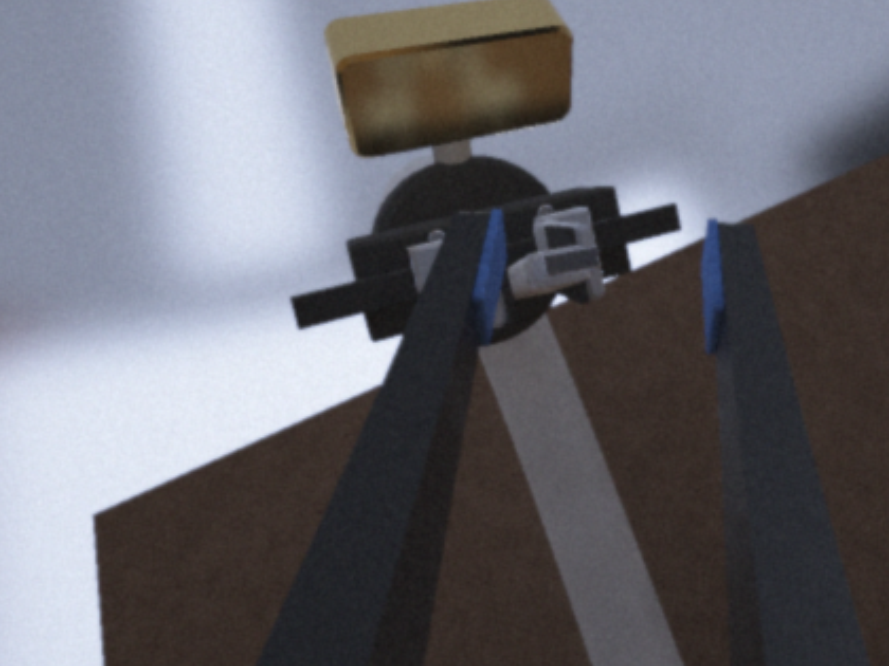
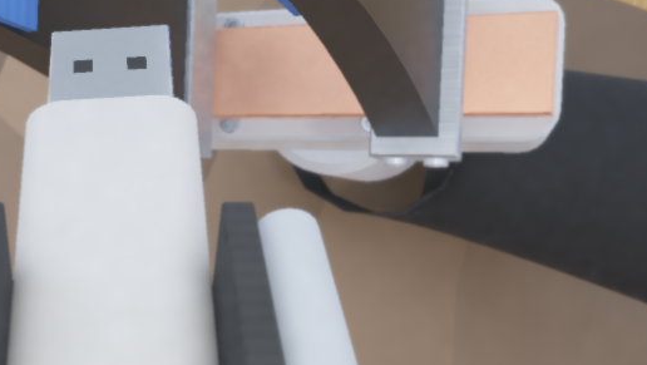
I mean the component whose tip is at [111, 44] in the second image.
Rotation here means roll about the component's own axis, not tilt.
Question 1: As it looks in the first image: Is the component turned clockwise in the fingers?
yes
